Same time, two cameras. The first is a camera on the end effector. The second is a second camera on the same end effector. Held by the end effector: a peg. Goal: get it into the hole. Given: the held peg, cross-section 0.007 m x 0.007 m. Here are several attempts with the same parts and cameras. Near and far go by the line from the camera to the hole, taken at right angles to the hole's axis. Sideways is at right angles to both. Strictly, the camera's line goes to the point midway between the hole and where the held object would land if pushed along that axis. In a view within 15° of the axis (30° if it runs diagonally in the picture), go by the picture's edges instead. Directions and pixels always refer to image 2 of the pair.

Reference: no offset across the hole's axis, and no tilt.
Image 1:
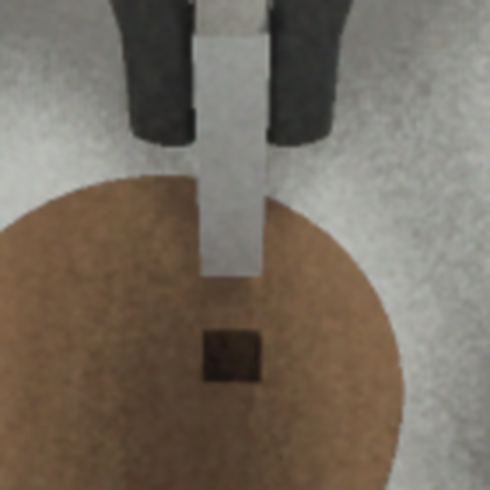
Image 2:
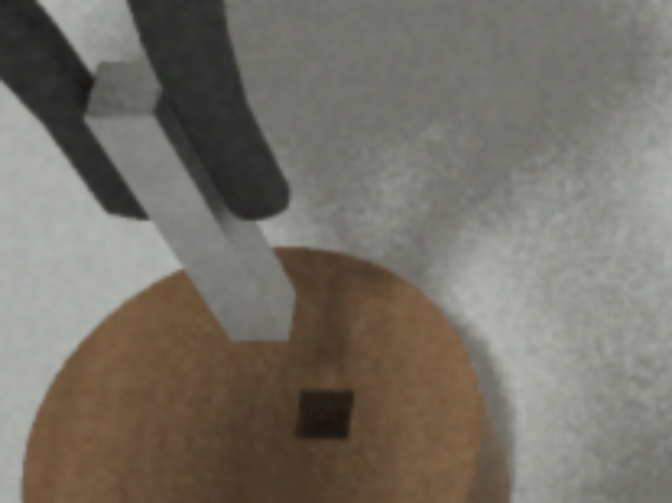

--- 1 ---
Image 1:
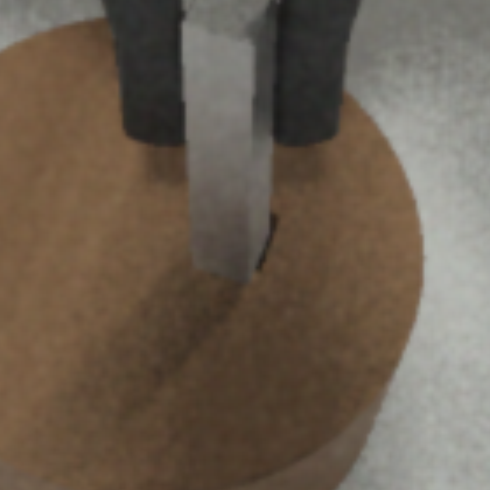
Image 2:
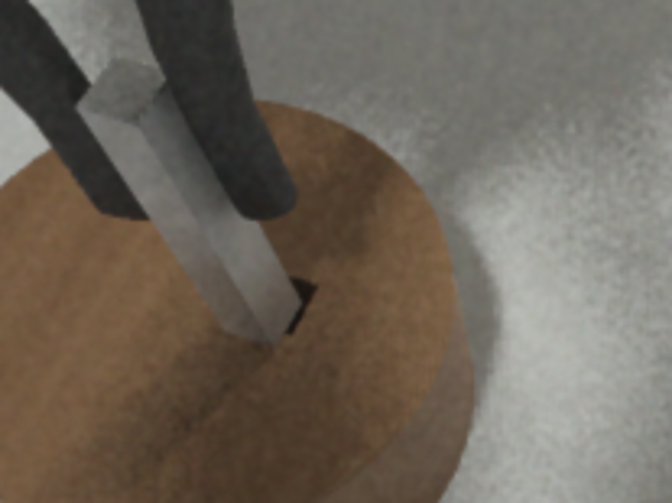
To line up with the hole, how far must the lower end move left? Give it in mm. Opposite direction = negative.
-2.2

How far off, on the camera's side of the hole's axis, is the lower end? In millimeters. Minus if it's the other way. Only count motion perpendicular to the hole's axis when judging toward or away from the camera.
2.0
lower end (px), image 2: x=264, y=318
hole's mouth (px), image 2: x=276, y=300
